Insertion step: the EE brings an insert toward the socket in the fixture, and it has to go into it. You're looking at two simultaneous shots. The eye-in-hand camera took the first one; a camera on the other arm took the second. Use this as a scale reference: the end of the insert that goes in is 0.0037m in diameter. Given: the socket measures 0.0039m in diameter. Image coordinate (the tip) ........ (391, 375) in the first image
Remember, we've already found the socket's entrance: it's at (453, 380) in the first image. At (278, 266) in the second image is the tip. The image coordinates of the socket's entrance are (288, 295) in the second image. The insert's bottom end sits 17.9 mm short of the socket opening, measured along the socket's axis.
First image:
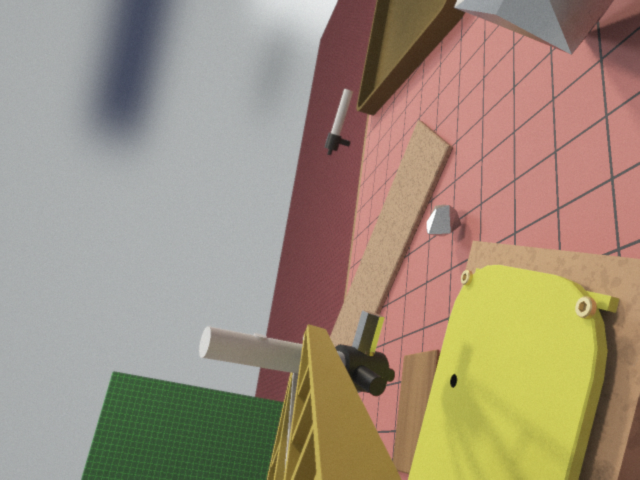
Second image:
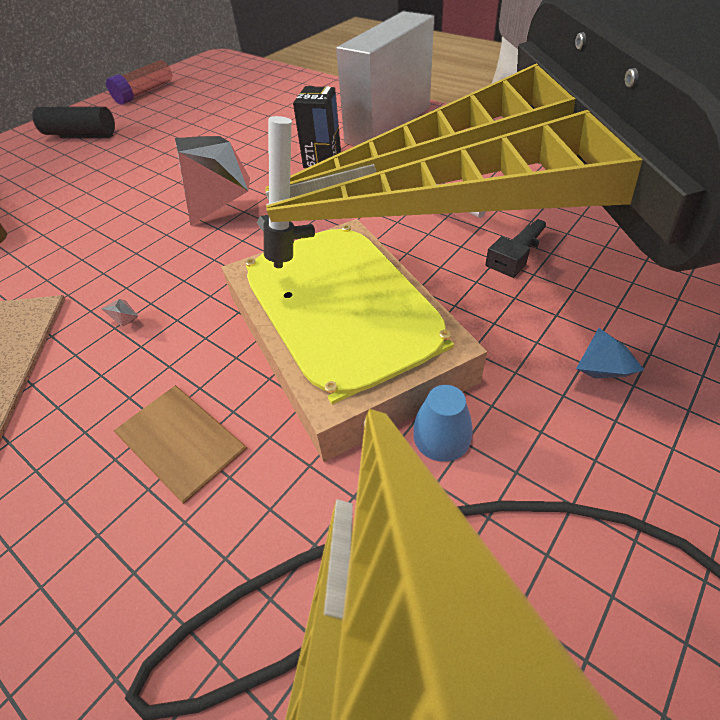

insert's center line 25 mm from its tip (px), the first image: (313, 361)
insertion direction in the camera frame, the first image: [0.94, 0.24, 0.23]
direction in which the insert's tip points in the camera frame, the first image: [0.86, 0.26, 0.44]
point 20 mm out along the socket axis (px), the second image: (279, 257)
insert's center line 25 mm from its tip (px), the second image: (279, 206)
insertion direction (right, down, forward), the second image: [0.05, 0.65, 0.76]
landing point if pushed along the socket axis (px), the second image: (286, 299)
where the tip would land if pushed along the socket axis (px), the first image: (448, 386)

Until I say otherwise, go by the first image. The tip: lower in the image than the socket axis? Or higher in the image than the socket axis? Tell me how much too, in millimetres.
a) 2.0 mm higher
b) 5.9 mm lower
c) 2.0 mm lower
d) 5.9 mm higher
c

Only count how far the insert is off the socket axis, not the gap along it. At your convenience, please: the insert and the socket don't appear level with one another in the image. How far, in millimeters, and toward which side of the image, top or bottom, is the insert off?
Toward the bottom, 2.0 mm

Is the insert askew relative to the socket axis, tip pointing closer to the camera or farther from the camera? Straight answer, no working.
farther

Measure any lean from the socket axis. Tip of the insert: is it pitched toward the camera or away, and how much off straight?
Away, 13°

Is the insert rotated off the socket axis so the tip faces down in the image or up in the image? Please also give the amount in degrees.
1° up

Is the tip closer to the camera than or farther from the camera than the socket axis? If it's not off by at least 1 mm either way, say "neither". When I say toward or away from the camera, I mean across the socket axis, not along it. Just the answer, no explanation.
farther

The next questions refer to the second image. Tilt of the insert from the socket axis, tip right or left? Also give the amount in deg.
12° left

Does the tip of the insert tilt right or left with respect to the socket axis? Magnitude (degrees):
12° left
